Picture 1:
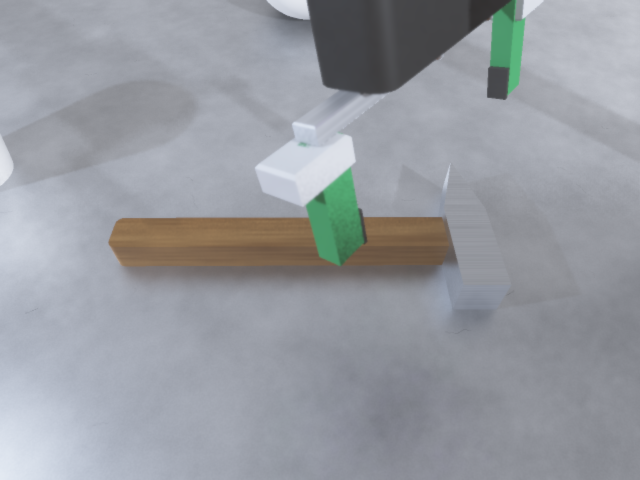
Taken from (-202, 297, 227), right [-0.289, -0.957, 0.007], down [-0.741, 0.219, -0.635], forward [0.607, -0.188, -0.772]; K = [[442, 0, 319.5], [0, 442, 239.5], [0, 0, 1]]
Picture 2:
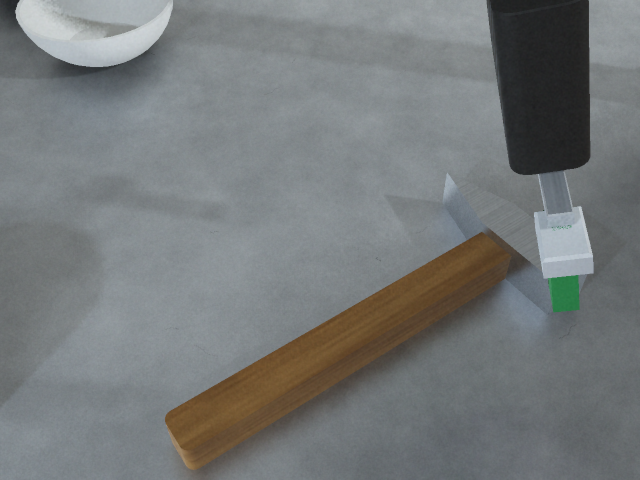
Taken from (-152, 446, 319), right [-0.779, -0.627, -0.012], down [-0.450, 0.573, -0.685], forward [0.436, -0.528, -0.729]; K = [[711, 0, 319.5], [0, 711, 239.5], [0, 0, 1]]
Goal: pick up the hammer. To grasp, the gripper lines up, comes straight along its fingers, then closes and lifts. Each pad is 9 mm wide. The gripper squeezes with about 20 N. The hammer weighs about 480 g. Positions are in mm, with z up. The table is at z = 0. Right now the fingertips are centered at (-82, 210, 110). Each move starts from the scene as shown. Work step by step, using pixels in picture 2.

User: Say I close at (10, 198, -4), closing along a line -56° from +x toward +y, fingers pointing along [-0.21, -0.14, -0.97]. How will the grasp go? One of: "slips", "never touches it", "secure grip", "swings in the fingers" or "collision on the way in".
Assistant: Open fingertips: (370, 321) and (376, 188)
Their height above the table: -4 mm
Way in: a finger hits the hammer at (352, 305).
Answer: collision on the way in

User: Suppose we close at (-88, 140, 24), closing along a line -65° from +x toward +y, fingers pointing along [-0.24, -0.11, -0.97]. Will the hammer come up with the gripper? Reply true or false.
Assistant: Open fingertips: (575, 311) and (576, 174)
Their height above the table: 24 mm
Way in: clear.
The fingers overlap it by 4 mm from their tips.
They meet a corner or a slope.
That's too steep for friction to hold.
Answer: false
